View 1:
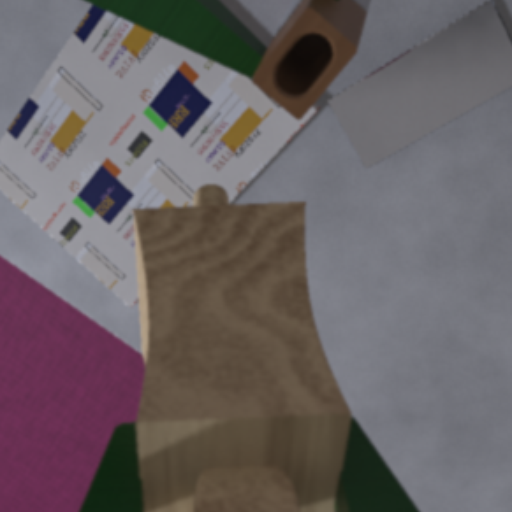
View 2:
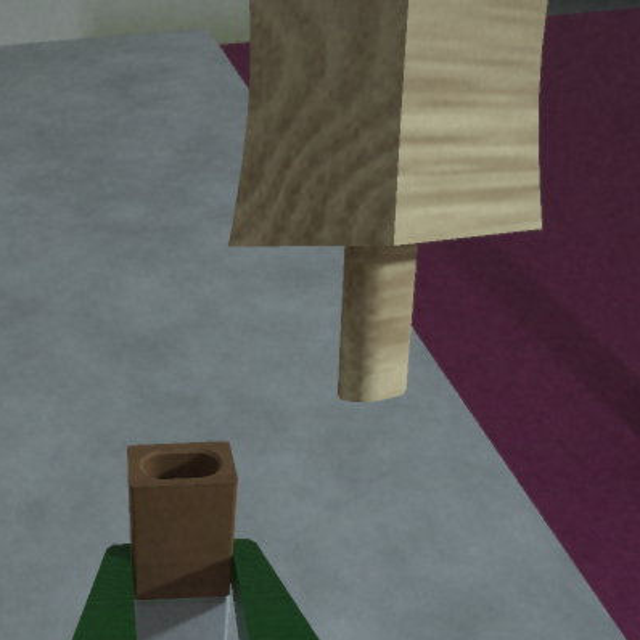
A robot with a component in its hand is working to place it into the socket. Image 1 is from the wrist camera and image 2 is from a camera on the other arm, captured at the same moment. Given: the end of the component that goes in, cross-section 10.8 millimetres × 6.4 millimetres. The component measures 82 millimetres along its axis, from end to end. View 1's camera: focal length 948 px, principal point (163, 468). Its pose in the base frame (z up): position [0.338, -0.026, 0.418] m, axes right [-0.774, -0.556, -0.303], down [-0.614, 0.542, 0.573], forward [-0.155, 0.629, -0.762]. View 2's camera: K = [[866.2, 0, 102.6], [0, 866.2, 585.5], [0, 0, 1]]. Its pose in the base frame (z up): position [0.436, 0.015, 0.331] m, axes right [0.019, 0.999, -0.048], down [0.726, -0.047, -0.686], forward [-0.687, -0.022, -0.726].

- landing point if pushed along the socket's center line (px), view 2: (362, 446)
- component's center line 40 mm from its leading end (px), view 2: (392, 66)
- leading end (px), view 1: (210, 208)
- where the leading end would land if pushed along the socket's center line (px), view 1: (219, 189)
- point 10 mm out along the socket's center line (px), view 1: (295, 85)
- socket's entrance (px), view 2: (180, 463)
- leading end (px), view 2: (371, 395)
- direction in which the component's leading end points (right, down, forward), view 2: [0.06, 0.92, 0.40]
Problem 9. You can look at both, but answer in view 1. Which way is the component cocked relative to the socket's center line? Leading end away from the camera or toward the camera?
toward
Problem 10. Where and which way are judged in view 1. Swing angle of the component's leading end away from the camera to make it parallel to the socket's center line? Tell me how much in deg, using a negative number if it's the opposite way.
4
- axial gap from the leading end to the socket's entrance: 8 mm
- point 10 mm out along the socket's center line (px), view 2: (181, 402)
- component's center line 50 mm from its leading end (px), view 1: (231, 409)
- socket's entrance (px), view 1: (303, 65)
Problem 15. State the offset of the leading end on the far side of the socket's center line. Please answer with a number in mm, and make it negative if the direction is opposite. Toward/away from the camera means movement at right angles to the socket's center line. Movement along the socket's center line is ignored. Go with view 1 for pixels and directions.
26
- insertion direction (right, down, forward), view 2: [0.04, 0.75, 0.66]
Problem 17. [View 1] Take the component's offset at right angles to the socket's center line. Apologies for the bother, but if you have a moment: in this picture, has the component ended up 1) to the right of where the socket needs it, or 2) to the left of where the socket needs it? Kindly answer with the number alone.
2
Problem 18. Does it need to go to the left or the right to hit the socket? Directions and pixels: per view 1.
right
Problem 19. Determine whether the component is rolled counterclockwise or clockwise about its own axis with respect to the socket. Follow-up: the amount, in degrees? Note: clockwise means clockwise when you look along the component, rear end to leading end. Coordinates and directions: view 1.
counterclockwise, 35°
